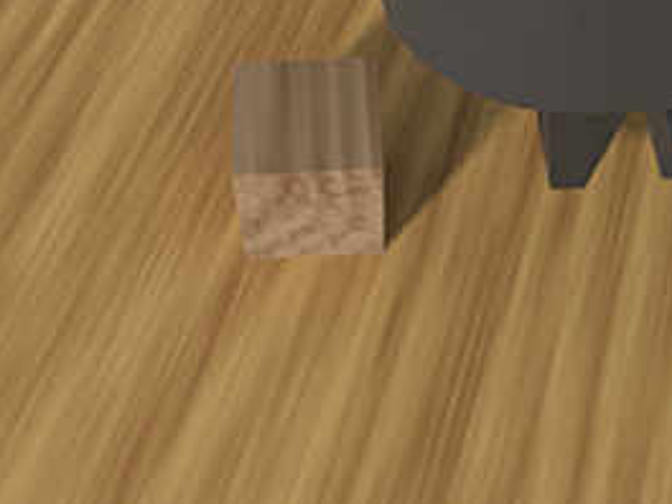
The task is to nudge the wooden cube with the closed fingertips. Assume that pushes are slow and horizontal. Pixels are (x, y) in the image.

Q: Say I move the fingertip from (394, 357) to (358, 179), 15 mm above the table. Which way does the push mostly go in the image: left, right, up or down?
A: up

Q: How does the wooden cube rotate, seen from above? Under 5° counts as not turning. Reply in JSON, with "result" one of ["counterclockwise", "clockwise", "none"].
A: {"result": "counterclockwise"}
